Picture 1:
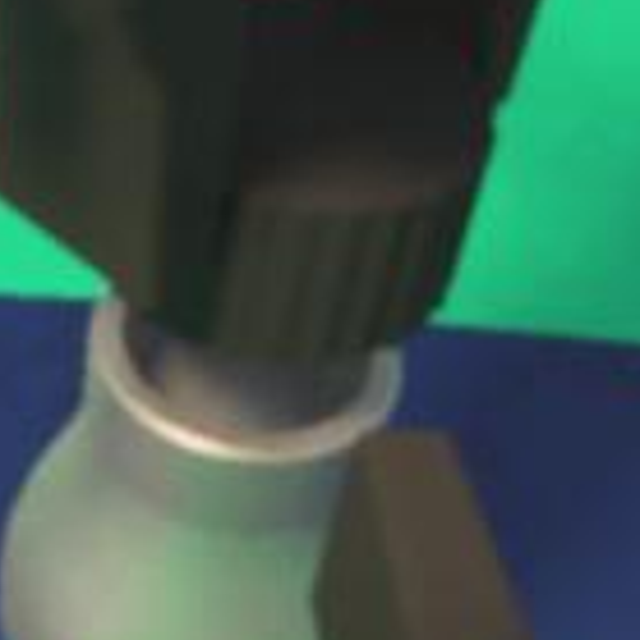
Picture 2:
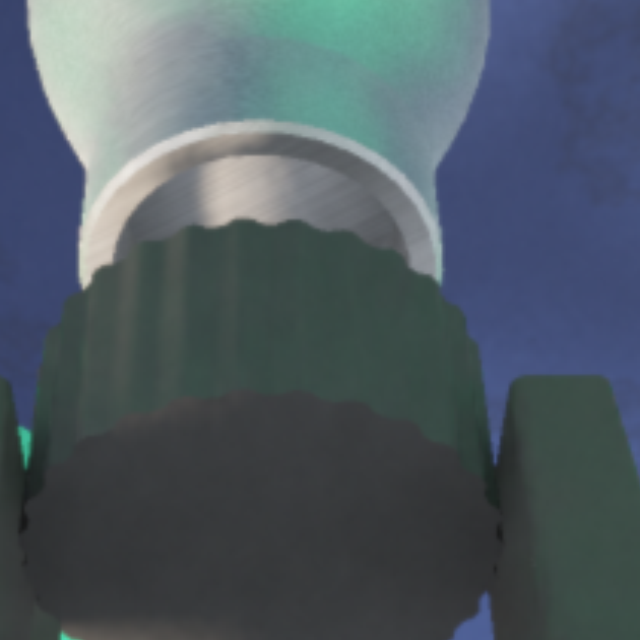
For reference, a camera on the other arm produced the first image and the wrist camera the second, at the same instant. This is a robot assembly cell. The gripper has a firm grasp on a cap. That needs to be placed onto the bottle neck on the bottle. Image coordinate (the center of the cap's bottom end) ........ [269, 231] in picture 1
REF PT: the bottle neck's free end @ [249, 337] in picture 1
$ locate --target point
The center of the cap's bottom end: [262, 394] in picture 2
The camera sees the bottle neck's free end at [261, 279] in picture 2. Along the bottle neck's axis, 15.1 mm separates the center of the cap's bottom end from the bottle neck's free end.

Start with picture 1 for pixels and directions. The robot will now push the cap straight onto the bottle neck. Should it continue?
Yes. It's lined up and straight, so push it straight on.
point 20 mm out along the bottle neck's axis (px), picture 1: [277, 195]
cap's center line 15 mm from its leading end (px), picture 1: [291, 112]
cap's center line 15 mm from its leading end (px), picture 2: [262, 527]
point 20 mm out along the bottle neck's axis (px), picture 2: [262, 437]
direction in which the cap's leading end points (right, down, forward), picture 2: [-0.03, -0.78, 0.62]
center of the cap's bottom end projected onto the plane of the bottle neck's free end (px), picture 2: [261, 277]
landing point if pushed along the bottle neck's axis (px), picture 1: [247, 337]
